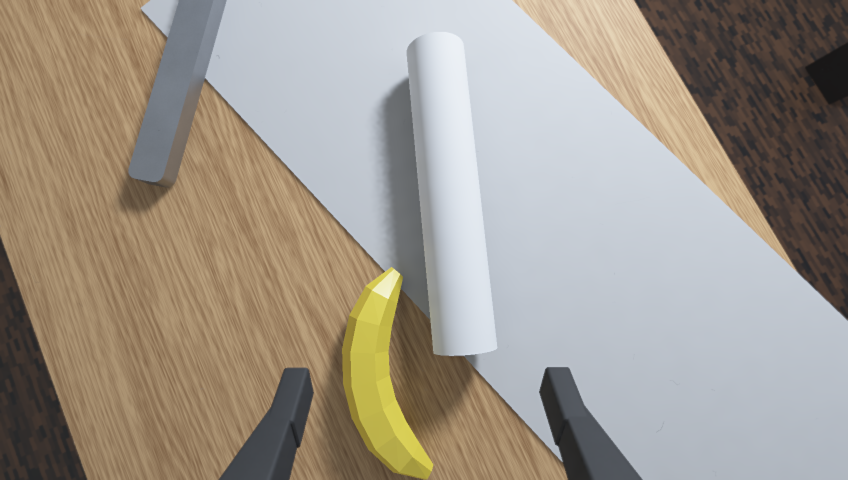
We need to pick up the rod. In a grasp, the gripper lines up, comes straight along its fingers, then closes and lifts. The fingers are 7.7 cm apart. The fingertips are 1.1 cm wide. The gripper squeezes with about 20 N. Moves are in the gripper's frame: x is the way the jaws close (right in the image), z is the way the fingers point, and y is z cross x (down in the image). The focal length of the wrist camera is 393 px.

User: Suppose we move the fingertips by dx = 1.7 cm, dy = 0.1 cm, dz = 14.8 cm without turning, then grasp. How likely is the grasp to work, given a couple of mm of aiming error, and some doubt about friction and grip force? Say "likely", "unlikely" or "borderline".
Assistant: borderline

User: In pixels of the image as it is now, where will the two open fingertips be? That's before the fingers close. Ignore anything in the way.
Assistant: [389, 192] and [506, 192]
